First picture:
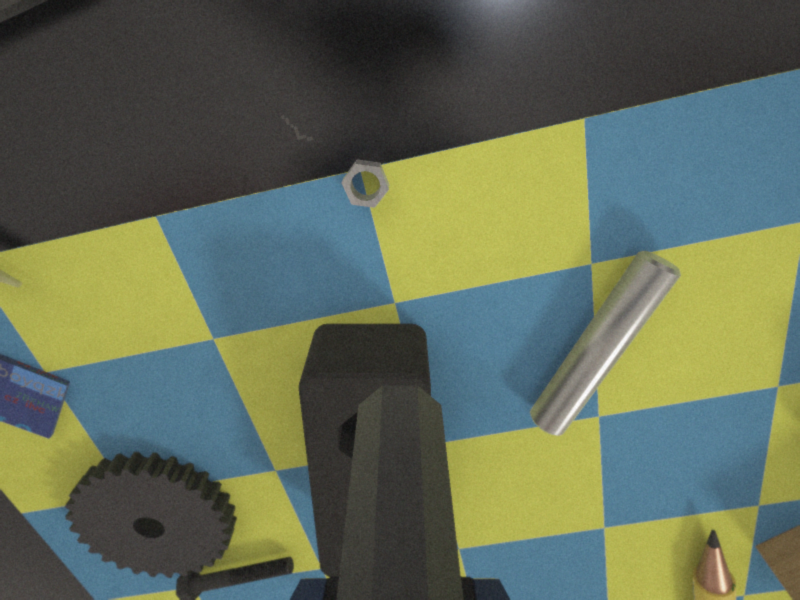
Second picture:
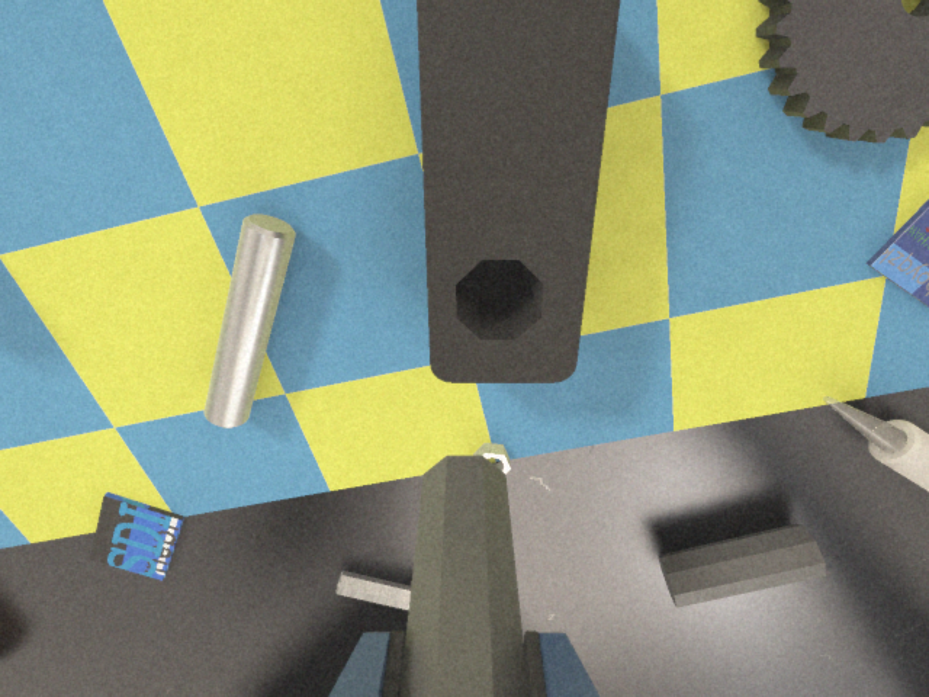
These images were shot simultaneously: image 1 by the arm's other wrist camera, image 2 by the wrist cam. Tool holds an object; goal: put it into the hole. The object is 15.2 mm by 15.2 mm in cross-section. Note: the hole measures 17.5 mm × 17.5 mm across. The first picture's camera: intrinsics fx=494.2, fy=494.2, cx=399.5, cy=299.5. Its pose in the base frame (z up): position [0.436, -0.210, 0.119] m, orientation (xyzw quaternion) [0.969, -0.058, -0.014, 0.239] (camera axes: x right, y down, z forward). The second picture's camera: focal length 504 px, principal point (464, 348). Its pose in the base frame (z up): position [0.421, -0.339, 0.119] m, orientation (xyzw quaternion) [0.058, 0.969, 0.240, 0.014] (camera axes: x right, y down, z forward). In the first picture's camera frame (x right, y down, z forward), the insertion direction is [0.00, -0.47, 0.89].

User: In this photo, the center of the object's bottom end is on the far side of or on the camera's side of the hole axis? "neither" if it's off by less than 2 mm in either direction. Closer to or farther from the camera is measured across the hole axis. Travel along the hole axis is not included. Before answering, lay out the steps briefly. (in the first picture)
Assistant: The first picture: tip at (400, 418), hole at (372, 439)
The second picture: tip at (464, 486), hole at (499, 301)
Let g be the gap along the axis, d the offset away from the first picture's camera, and s the offset to the right in the first picture
s ≈ 5.8 mm
In the first picture it looks -4.1 mm out along the axis: 0.69 g + 0.72 d - 0.02 s = -4.1
In the second picture it looks 33.0 mm out along the axis: 0.39 g - 0.9 d - 0.21 s = 33.0
Solving: g = 23.3 mm, d = -27.9 mm
Answer: Camera's side
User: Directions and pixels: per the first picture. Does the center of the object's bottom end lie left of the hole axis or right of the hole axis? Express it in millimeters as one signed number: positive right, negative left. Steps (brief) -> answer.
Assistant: Tip at (400, 418), hole at (372, 439)
Gap along the axis ≈ 23.6 mm
Pushed straight in, it lands at (400, 348)
Its miss has a component of 23.9 px right
Scale that way ≈ 4.13 px/mm
Offset = 23.9 / 4.13 = 5.8 mm
Answer: +5.8
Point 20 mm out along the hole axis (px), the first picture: (367, 504)
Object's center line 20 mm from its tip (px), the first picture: (400, 507)
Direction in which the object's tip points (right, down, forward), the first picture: [0.00, -0.47, 0.89]
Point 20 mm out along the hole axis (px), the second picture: (506, 347)
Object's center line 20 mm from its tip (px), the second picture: (464, 580)
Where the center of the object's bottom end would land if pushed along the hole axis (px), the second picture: (464, 413)
